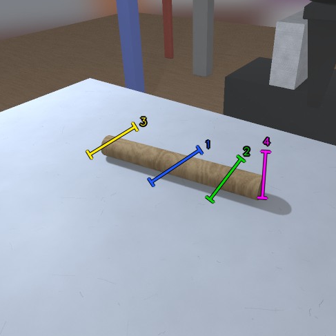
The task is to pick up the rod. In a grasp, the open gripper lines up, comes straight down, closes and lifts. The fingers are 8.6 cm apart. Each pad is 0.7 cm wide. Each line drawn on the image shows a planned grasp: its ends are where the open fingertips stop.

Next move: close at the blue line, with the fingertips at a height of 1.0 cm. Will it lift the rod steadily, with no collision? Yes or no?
Yes
